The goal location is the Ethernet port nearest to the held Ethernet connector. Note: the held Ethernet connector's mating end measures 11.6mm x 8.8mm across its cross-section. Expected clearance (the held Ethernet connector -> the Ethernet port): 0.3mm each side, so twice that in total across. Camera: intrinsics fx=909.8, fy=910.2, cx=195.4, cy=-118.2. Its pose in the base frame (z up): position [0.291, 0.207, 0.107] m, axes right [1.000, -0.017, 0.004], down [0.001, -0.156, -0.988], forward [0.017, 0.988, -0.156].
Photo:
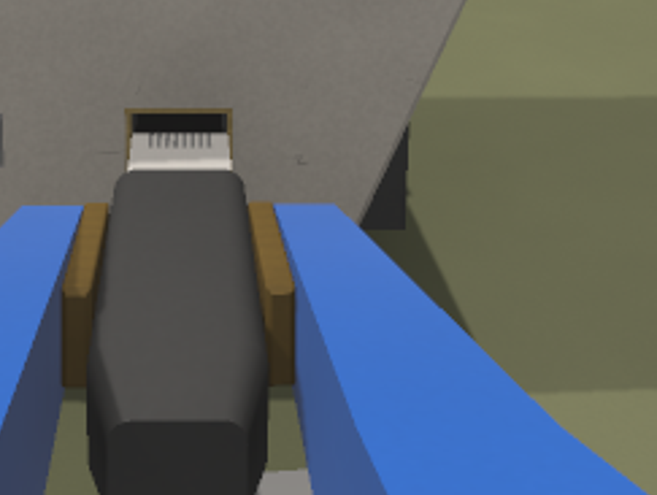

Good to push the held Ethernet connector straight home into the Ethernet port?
Yes. It's lined up and straight, so guide it straight in.
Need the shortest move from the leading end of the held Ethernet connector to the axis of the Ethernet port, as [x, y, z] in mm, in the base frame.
[-0.1, 0.0, 0.1]
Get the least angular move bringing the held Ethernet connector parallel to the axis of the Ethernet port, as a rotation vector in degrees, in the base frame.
[0, 0, 0]
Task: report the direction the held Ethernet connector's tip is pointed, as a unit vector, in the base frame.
[0.00, 1.00, 0.00]
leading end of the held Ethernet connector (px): (180, 157)
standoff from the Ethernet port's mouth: 0.0047 m
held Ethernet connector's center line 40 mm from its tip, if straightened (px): (179, 387)
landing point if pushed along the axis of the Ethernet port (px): (180, 141)
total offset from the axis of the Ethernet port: 0.0002 m
